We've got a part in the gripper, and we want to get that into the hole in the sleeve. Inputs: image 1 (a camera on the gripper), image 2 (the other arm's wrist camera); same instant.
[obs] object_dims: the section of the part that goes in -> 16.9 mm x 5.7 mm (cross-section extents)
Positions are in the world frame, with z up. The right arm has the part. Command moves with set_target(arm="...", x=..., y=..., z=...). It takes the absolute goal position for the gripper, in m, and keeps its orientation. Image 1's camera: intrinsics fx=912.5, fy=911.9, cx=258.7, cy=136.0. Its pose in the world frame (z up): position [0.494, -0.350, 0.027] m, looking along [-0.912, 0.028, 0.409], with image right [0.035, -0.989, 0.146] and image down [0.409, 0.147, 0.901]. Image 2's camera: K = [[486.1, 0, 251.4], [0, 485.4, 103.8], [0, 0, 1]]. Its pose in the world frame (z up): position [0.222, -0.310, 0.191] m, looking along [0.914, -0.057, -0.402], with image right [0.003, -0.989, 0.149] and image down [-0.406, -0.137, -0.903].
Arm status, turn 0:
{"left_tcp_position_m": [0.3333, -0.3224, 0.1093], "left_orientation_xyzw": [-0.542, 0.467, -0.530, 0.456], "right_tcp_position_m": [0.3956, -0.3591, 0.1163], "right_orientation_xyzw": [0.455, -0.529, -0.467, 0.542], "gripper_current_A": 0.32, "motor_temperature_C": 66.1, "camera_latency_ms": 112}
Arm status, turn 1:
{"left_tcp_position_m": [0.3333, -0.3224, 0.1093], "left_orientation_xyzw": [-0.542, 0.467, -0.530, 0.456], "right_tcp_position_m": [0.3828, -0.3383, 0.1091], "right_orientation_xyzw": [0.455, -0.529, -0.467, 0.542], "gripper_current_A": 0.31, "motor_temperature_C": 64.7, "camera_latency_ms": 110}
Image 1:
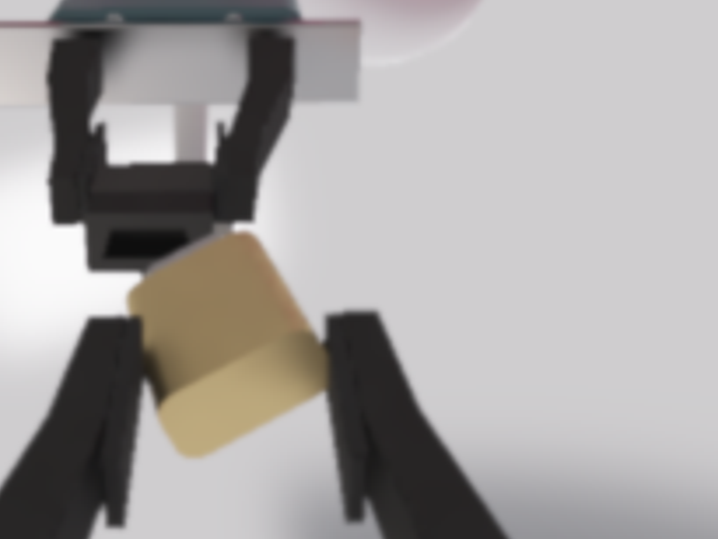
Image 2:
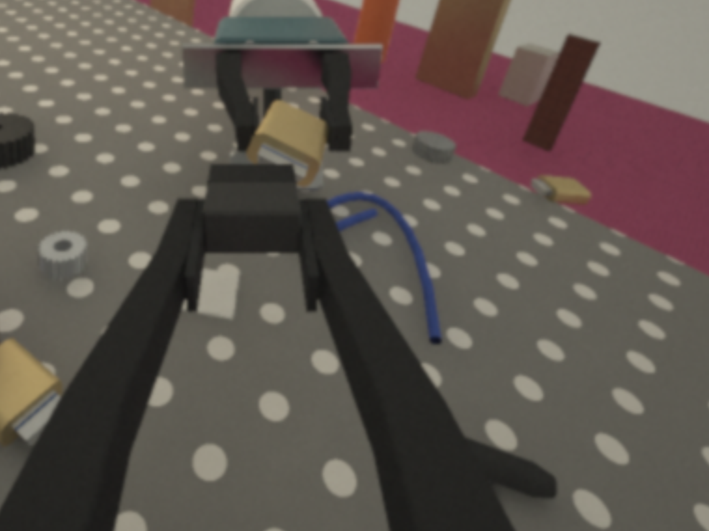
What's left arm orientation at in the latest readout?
[-0.542, 0.467, -0.530, 0.456]
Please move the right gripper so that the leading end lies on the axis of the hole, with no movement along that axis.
set_target(arm="right", x=0.3829, y=-0.3295, z=0.1117)
